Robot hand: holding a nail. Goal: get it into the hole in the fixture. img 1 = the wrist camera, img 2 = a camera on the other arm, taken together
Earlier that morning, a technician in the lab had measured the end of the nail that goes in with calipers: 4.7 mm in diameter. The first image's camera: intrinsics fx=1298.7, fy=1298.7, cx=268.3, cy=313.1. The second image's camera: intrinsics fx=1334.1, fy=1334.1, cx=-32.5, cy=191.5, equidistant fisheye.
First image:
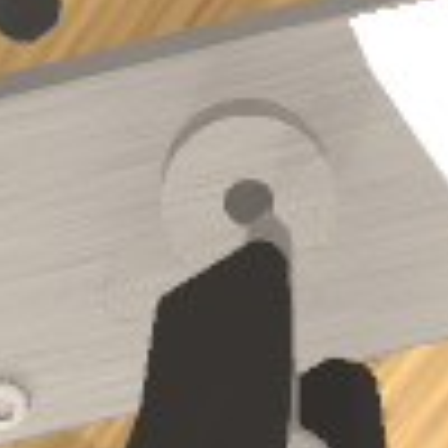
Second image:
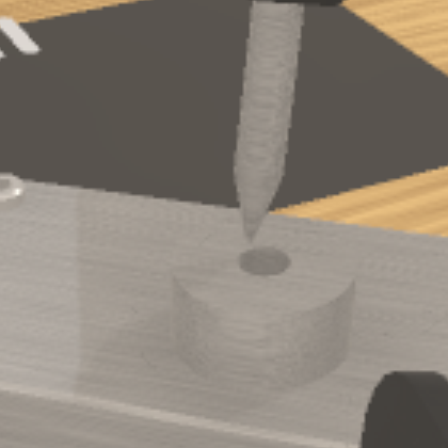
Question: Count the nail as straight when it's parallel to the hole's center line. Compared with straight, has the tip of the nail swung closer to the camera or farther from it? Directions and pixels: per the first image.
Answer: closer
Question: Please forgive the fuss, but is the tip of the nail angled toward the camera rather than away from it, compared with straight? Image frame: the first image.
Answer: Yes
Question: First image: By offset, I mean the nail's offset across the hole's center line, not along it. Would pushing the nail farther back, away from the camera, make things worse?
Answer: Yes
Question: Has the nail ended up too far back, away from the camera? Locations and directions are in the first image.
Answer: Yes
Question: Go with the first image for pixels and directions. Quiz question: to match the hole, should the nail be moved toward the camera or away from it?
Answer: Toward it
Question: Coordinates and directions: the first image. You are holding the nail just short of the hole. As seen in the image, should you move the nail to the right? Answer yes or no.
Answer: No
